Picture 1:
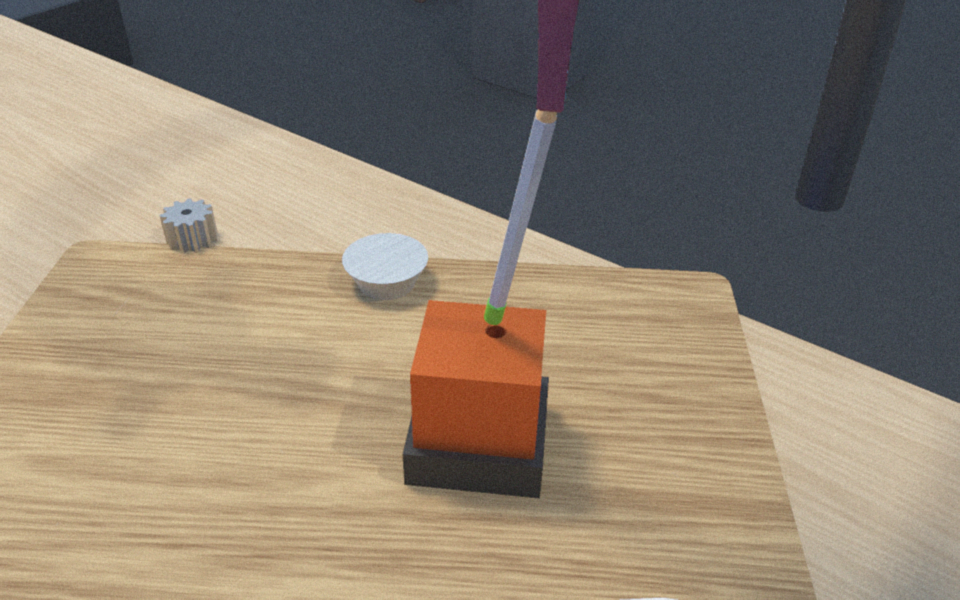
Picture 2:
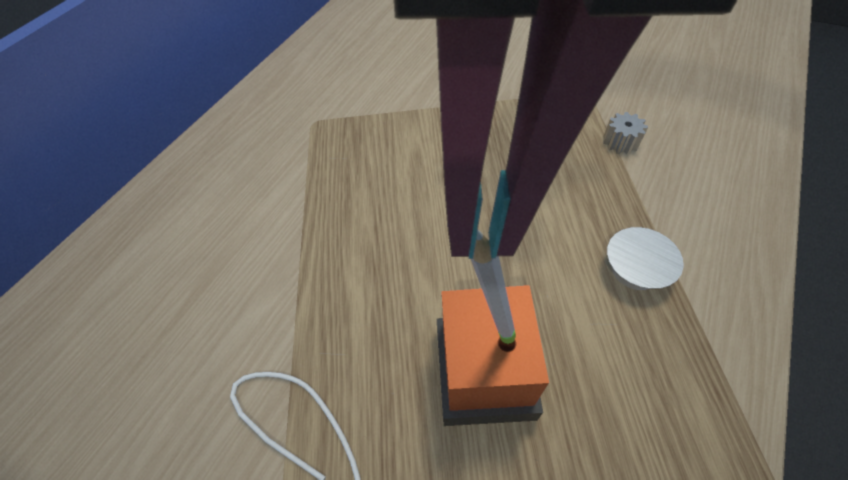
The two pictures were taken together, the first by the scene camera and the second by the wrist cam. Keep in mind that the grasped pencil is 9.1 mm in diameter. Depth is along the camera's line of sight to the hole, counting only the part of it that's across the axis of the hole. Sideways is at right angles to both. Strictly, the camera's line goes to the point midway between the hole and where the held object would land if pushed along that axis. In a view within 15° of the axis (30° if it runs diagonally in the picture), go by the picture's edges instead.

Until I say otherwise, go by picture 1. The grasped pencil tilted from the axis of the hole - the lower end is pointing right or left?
left
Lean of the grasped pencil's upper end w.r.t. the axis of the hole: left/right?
right
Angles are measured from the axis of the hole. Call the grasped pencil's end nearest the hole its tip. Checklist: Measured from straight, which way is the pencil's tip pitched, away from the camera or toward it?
The tip is pitched 11° away from the camera.
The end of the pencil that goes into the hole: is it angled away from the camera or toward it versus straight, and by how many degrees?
Away from the camera, 11°
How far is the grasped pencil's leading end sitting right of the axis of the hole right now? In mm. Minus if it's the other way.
-1.8
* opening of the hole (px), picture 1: (495, 330)
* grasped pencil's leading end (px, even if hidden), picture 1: (492, 318)
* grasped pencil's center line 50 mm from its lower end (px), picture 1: (510, 250)
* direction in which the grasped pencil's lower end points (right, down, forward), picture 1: [-0.15, 0.63, 0.77]
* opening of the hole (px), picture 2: (506, 343)
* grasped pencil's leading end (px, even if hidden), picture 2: (507, 335)
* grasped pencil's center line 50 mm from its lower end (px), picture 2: (501, 312)
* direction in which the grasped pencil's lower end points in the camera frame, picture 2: [0.24, 0.39, 0.89]
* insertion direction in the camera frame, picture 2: [0.06, 0.55, 0.83]
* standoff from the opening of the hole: 7.5 mm
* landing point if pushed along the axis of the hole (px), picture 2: (506, 340)
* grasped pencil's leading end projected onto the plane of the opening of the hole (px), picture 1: (492, 330)
